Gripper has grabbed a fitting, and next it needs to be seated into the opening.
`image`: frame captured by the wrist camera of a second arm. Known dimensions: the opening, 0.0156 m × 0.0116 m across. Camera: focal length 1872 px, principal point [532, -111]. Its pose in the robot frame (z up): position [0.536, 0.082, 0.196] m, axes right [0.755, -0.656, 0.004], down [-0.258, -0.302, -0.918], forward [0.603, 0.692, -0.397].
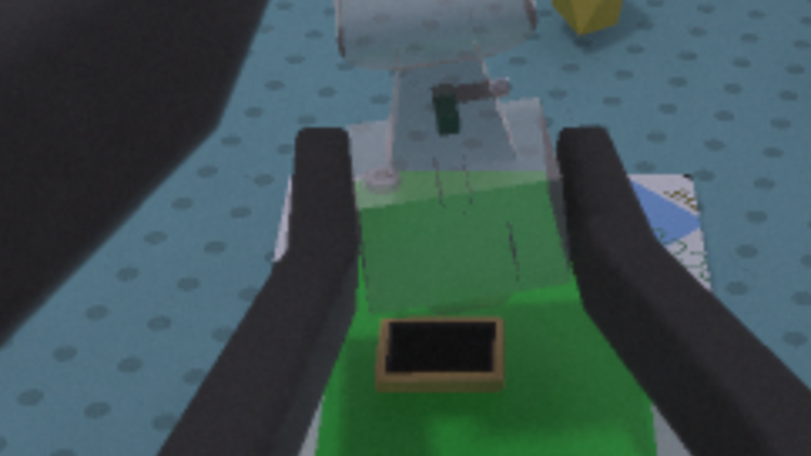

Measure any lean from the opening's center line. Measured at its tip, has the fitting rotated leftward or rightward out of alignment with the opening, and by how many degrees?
Rightward, 5°
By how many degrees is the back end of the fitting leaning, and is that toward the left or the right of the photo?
5°, toward the left.
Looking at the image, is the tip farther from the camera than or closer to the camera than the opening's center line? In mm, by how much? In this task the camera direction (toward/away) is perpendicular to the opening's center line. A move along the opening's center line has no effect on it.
3.3 mm farther
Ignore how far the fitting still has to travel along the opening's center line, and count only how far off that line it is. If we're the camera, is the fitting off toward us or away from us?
away from us
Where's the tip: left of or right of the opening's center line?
Right
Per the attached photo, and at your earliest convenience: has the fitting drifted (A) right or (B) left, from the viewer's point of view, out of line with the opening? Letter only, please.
A
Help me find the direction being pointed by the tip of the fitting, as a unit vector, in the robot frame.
[0.08, -0.06, -1.00]
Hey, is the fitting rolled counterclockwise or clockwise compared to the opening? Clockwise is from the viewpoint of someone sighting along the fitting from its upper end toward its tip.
Counterclockwise
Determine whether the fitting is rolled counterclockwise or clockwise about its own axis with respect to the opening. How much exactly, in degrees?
7° counterclockwise
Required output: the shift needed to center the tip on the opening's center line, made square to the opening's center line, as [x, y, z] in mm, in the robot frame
[-5.5, 0.1, 0.0]
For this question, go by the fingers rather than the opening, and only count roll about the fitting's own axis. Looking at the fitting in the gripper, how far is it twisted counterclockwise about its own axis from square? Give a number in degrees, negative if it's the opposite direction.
0
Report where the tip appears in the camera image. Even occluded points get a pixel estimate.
[468, 295]
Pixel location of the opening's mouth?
[441, 346]
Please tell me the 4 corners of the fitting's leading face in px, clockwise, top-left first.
[432, 286], [498, 275], [504, 305], [437, 315]
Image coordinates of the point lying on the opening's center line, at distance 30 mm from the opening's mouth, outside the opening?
[437, 180]
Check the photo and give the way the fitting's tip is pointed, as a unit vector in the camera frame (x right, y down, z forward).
[0.09, 0.91, 0.40]
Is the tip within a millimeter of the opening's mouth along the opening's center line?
No
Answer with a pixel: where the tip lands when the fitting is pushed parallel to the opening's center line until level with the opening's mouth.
[468, 332]
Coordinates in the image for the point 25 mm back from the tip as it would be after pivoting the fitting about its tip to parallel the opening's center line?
[466, 156]
